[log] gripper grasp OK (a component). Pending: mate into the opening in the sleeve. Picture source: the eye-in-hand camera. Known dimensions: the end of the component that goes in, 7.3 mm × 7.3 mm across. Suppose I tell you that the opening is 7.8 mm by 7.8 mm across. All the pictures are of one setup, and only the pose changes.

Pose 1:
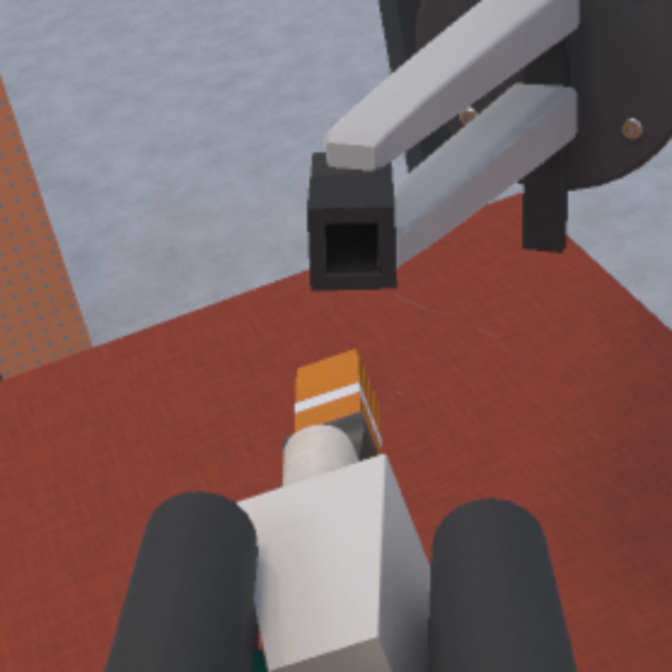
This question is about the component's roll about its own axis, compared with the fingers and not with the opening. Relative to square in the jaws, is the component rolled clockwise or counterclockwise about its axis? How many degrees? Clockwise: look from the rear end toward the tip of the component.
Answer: Counterclockwise, 21.0 deg

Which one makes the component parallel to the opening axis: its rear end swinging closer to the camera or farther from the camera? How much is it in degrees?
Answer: Farther, 1.4 deg

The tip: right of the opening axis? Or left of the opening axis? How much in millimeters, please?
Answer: Left, 1.5 mm

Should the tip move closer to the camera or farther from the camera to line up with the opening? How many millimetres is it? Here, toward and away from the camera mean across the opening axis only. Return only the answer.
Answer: Farther, 0.5 mm

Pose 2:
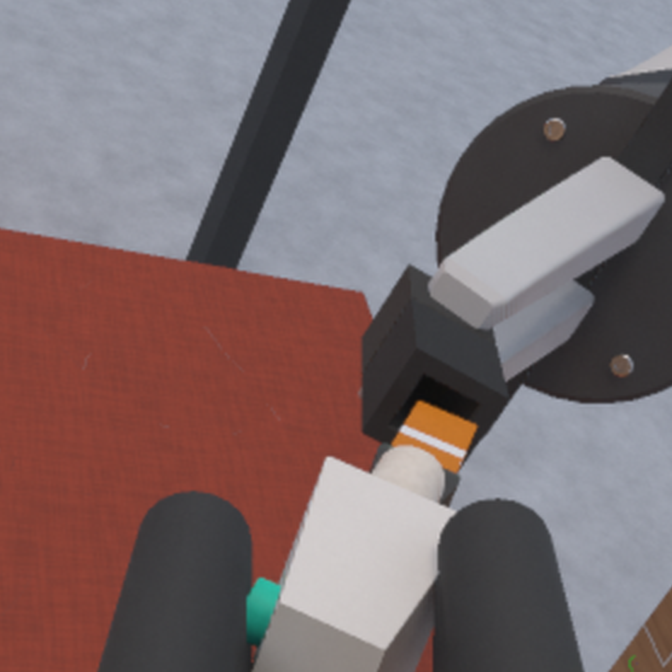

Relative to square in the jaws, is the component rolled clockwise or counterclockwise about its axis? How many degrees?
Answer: Clockwise, 18.7 deg

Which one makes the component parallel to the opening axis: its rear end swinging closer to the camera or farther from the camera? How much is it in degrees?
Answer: Farther, 9.9 deg

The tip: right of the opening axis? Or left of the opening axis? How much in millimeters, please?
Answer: 0.0 mm

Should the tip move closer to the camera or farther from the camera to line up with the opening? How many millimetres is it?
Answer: 0.0 mm

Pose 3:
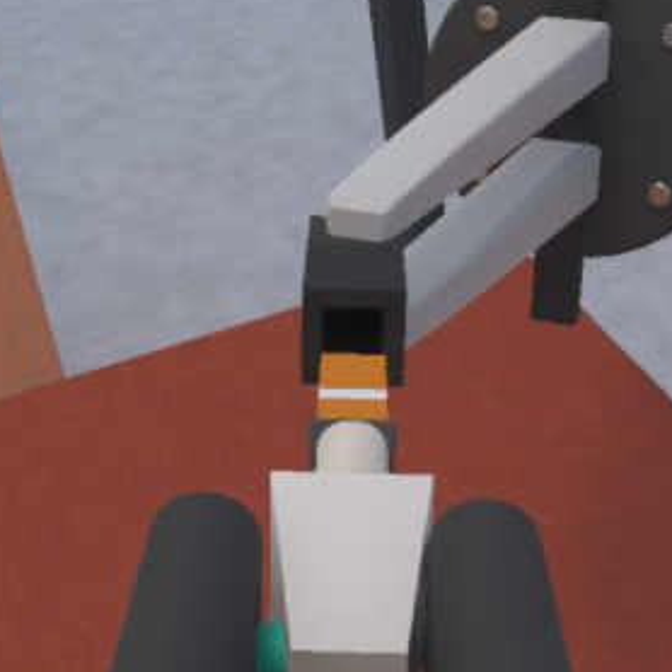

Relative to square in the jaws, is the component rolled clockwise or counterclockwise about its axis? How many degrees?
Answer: 0.0 deg

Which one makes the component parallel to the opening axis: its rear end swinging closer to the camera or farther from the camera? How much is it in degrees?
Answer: 0.0 deg

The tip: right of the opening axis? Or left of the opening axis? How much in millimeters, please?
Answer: 0.0 mm

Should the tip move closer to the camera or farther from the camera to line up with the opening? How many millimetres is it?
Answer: 0.0 mm

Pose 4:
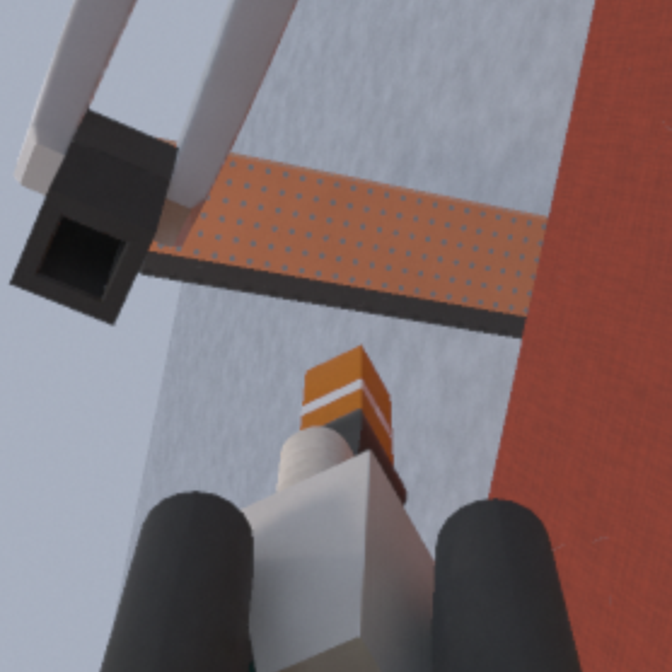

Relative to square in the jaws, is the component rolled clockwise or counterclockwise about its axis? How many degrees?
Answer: Counterclockwise, 28.6 deg

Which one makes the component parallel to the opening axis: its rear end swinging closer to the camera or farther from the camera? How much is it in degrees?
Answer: Farther, 3.9 deg

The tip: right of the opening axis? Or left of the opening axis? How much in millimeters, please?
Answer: Right, 32.4 mm

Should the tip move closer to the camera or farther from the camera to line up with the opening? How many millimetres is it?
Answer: Closer, 9.1 mm
